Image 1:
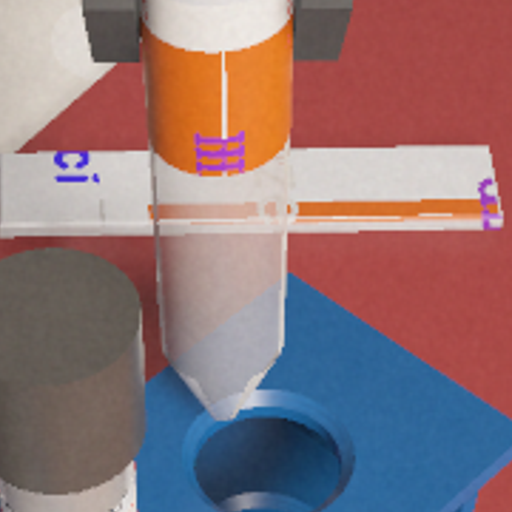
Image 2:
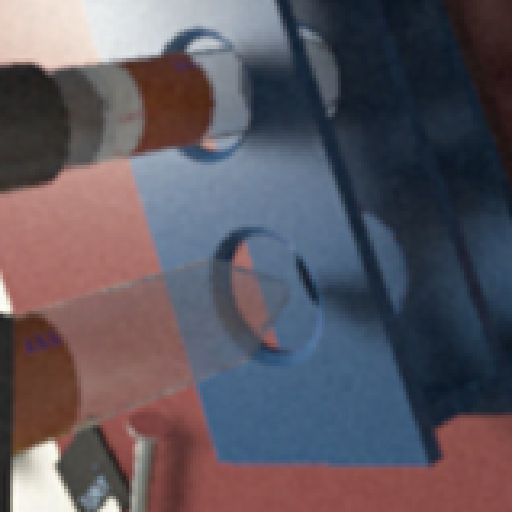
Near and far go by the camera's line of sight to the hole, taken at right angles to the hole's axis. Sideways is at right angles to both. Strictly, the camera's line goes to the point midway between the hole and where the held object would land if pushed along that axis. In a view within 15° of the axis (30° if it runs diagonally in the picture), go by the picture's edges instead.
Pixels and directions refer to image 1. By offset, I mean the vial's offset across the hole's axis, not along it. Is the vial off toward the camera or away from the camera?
away from the camera
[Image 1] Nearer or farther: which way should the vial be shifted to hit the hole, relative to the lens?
Nearer
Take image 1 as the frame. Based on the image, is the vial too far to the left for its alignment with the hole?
Yes
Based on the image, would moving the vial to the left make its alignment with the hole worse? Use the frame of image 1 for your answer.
Yes
